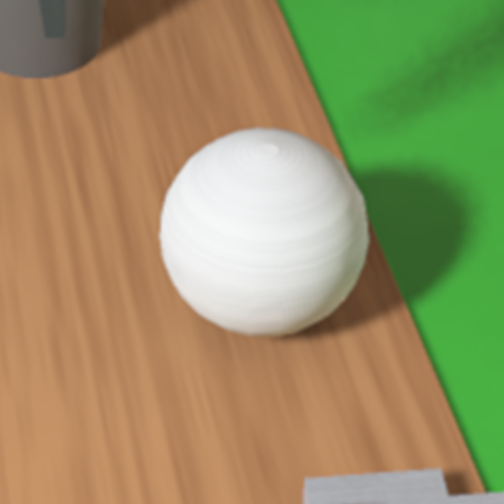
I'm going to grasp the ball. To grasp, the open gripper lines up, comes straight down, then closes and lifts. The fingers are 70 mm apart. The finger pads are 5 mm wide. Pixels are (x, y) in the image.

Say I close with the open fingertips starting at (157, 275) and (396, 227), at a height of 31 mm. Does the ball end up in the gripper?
Yes
